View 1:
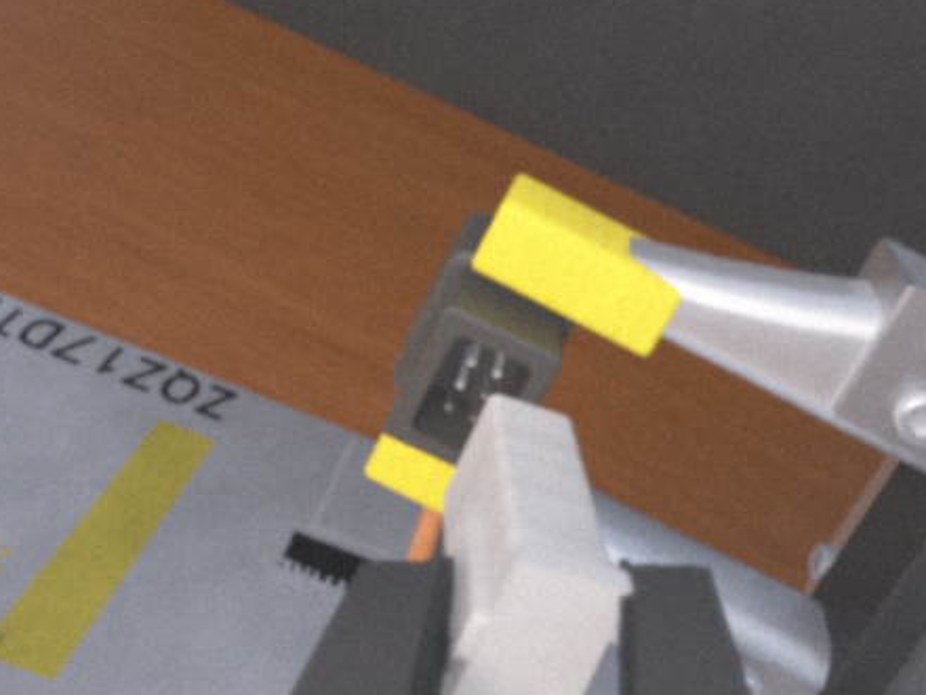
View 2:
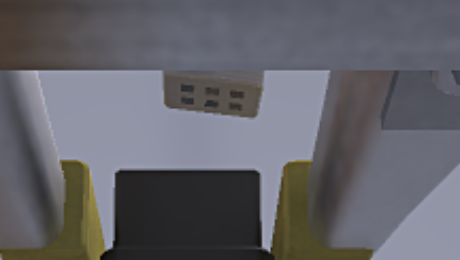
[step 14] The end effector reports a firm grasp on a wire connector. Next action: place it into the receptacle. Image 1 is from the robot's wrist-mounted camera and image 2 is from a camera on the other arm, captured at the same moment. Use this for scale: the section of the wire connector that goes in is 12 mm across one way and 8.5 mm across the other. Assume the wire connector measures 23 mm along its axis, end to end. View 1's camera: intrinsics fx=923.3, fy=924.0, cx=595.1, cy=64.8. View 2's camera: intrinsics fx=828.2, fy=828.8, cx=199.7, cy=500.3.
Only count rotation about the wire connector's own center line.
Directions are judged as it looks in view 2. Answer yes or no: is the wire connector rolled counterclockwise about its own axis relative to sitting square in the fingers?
yes
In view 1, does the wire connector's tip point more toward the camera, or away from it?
away
